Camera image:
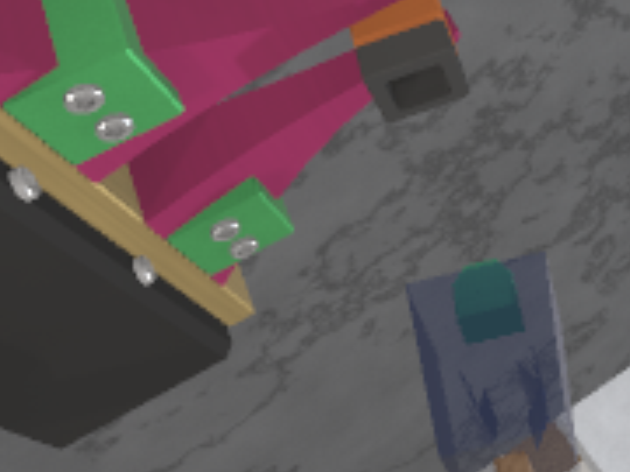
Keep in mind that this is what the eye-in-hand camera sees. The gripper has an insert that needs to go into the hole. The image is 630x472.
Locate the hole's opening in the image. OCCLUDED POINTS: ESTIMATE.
(419, 88)
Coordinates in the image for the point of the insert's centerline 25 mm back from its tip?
(510, 444)
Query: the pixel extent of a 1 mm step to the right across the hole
6.2
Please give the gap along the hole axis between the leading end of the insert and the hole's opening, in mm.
34.6 mm
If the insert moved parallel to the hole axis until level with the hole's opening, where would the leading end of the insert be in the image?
(425, 81)
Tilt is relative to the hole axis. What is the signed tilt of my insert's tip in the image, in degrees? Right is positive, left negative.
7°
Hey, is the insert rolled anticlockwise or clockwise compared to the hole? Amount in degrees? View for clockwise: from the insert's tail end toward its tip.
Can't tell exactly from this view: somewhere between 28° clockwise and 0°. I'd look again from closer, or from another side.
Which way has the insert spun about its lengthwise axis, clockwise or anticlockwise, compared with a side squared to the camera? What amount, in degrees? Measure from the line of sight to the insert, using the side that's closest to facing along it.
Hard to tell from this view: probably between 19° clockwise and 9° anticlockwise. I'd look again from closer, or from another side.
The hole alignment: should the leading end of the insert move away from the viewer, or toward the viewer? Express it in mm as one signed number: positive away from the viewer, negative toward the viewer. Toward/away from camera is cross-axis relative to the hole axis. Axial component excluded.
+1.5
